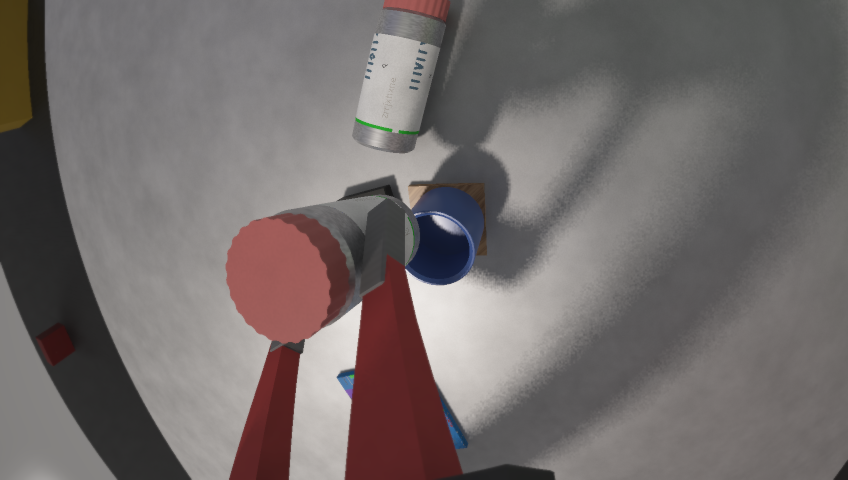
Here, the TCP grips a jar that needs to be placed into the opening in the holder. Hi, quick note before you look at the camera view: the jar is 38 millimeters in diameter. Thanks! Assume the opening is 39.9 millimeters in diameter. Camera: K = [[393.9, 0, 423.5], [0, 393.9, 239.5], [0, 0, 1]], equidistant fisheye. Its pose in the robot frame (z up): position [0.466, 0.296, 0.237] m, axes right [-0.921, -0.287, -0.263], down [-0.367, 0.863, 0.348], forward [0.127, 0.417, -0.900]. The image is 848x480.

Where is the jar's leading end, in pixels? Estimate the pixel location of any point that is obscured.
(382, 233)
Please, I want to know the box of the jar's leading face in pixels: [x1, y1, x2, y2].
[350, 198, 416, 267]
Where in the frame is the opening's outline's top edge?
(433, 216)
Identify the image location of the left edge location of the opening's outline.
(399, 245)
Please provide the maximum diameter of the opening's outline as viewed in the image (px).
72 px
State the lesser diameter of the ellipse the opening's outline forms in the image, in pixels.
62 px
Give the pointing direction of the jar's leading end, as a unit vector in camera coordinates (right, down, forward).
[0.24, -0.16, 0.96]
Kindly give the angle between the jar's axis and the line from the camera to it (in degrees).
21°
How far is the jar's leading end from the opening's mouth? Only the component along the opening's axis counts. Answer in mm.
26.9 mm
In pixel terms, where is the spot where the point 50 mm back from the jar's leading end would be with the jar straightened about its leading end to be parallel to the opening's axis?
(338, 288)
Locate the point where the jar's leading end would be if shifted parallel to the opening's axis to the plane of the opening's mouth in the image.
(400, 213)
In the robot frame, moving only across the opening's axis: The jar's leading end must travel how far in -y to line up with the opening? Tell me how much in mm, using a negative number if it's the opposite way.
-14.0
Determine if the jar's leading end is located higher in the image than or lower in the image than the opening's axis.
Higher
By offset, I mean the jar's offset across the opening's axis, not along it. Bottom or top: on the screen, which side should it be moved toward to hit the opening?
bottom
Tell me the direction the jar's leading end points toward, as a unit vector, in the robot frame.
[-0.04, 0.19, -0.98]
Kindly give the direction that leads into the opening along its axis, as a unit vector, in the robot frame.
[0.03, -0.08, -1.00]
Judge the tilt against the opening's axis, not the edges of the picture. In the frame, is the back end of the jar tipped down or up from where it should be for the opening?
up
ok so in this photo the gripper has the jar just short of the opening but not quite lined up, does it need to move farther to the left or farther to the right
farther to the right
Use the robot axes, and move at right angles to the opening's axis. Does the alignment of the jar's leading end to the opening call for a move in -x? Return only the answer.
Yes
